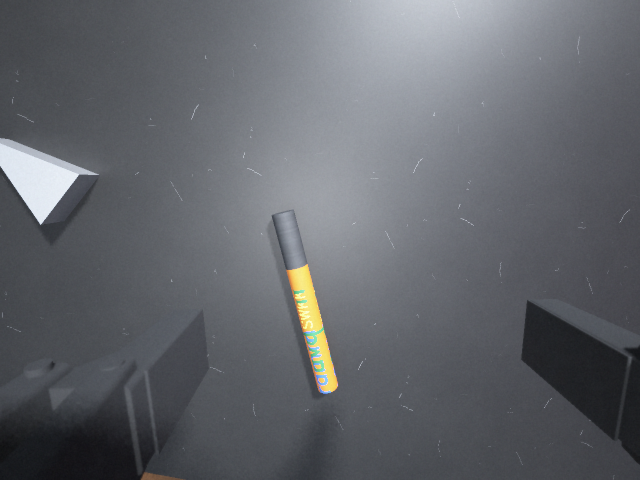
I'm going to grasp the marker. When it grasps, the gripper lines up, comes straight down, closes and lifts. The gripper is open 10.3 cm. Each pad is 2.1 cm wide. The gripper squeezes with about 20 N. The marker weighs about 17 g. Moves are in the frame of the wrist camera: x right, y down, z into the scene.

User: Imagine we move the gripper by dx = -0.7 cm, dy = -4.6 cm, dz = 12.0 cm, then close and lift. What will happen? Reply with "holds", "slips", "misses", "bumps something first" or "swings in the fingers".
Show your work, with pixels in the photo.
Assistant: Open fingertips: (257, 220) and (403, 215)
Their height above the table: 0.7 cm
Way in: clear.
The fingers overlap it by 0.9 cm from their tips.
Width at the pads: 1.6 cm
Once gripped, the pads press on it head-on.
Weight: about 17 g
Center of mass: (306, 303), 6.3 cm horizontally from the middle of where it's gripped
The pads can hold that.
Answer: holds
